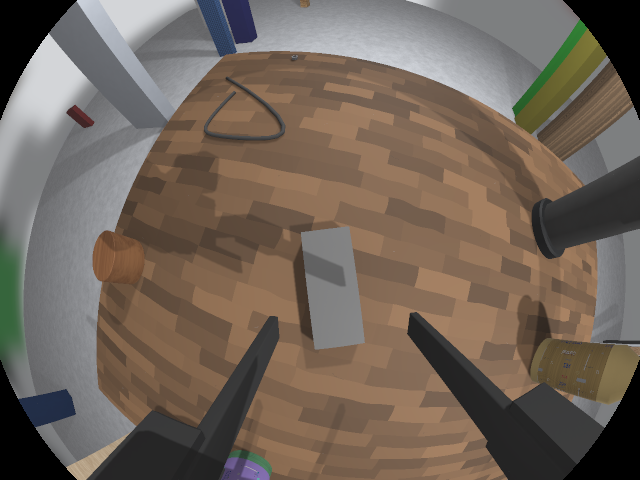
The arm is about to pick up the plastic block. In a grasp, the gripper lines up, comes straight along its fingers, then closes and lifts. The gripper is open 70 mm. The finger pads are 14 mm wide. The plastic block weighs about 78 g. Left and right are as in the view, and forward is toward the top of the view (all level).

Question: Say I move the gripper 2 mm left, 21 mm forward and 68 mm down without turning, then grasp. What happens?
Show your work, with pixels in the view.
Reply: Open fingertips: (293, 287) and (375, 286)
Their height above the table: 11 mm
Way in: clear.
The fingers overlap it by 13 mm from their tips.
Width at the pads: 42 mm
Once gripped, the pads press on it about 5° from head-on.
Weight: about 78 g
Center of mass: (332, 288)
The pads can hold that.
Answer: It's held firmly, and lifts cleanly.
